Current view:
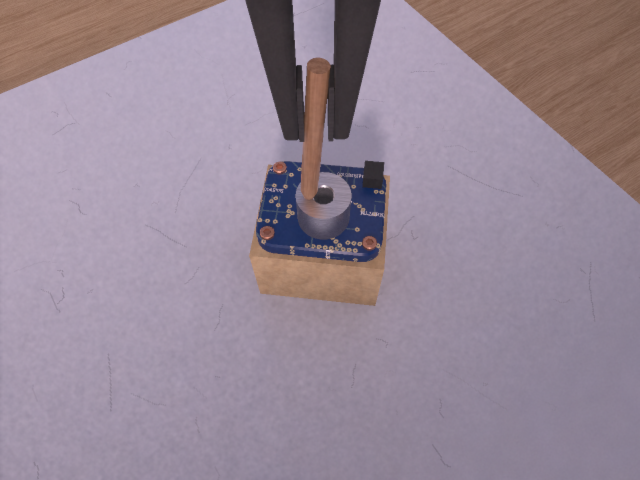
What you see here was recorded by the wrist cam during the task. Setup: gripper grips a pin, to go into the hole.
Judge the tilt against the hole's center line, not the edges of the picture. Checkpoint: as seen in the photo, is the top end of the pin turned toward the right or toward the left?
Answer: right
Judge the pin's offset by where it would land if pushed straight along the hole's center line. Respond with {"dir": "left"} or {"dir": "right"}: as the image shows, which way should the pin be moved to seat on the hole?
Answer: {"dir": "right"}
